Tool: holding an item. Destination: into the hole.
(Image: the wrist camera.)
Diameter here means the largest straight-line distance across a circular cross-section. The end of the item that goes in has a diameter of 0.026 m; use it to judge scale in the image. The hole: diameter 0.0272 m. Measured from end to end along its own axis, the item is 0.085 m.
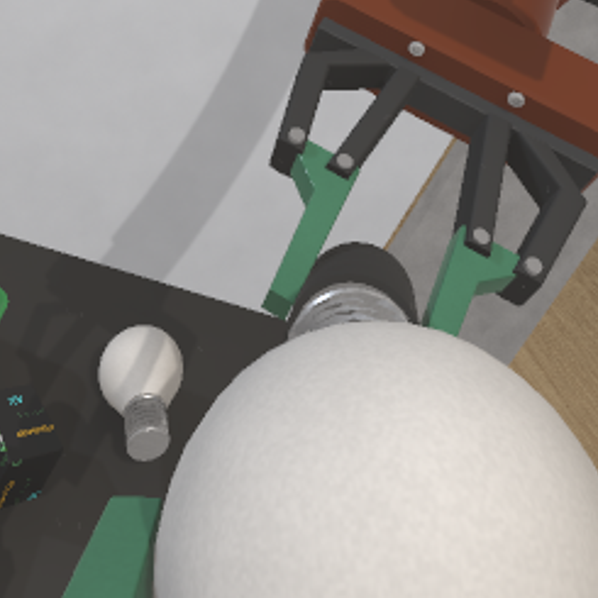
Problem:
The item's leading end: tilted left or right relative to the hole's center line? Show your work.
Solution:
Leading end at (352, 350)
50 mm back along its center line: (379, 523)
If it were straight, that would be at (338, 475)
The difference has a component of 46.0 px right
At about 7.95 px/mm, that's 46.0 / 7.95 = 5.8 mm
Its rear end leans asin(5.8 / 50) = 7° that way, so its leading end points left
Answer: left

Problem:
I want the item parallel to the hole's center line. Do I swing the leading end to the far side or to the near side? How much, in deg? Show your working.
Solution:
Leading end at (352, 350)
50 mm back along its center line: (379, 523)
If it were straight, that would be at (338, 475)
The difference has a component of 40.5 px to the far side
At about 8.2 px/mm, that's 40.5 / 8.2 = 4.9 mm
Its rear end leans asin(4.9 / 50) = 6° that way, so its leading end points to the near side
Answer: far side, 6 degrees

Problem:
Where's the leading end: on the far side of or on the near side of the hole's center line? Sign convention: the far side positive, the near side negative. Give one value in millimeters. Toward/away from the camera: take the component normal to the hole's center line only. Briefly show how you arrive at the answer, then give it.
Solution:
Leading end at (352, 350), hole at (352, 344)
Gap along the axis ≈ 25.7 mm
Pushed straight in, it lands at (356, 313)
Its miss has a component of 31.6 px to the near side
Scale that way ≈ 4.58 px/mm
Offset = 31.6 / 4.58 = 6.9 mm
Answer: -6.9

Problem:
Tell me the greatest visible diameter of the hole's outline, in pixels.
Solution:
127 px

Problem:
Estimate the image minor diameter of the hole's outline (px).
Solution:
118 px

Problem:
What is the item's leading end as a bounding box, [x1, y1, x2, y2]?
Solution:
[291, 289, 413, 410]

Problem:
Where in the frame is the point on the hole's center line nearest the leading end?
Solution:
(347, 386)

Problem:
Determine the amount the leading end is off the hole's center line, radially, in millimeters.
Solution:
6.9 mm
